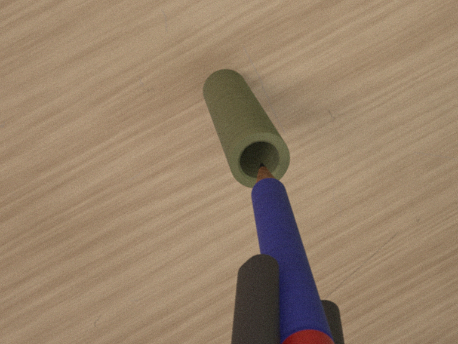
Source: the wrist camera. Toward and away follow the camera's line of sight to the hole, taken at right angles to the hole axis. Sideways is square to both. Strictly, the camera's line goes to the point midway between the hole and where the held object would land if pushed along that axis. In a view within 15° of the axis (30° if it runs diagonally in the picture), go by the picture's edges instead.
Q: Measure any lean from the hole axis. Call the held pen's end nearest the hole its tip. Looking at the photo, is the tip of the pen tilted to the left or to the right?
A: To the right.
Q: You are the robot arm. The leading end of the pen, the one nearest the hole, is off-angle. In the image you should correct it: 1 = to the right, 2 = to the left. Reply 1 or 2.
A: 2
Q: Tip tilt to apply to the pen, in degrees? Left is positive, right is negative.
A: +5°
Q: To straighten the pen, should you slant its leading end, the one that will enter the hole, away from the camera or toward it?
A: toward
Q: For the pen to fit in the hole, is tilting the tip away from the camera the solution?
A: No
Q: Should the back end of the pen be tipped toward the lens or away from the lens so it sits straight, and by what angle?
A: Away from the lens, 7°
